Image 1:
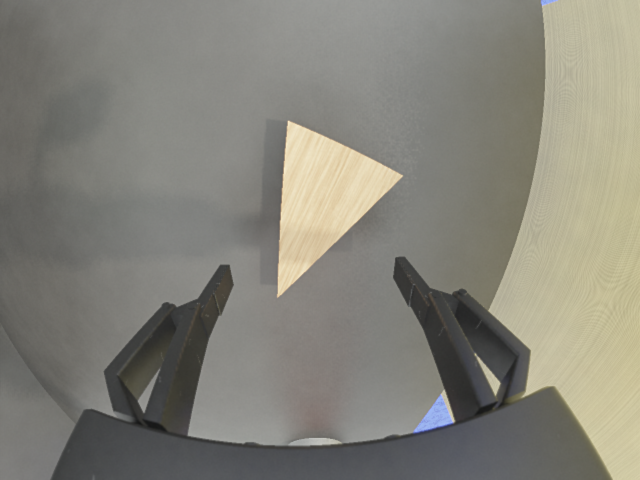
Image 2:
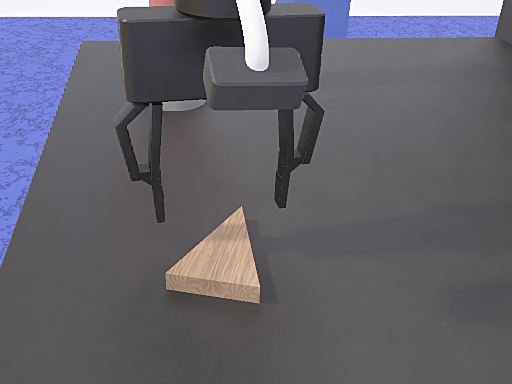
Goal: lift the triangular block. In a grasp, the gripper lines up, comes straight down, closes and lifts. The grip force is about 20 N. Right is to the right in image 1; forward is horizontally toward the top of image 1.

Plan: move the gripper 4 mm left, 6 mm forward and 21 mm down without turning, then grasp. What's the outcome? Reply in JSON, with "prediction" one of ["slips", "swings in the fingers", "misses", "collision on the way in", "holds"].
{"prediction": "holds"}

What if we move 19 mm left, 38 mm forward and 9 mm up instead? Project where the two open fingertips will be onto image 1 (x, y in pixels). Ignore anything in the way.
(187, 223) and (373, 214)

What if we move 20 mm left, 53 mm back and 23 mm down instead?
(226, 315) and (351, 312)

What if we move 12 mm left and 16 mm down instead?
(220, 262) and (369, 256)
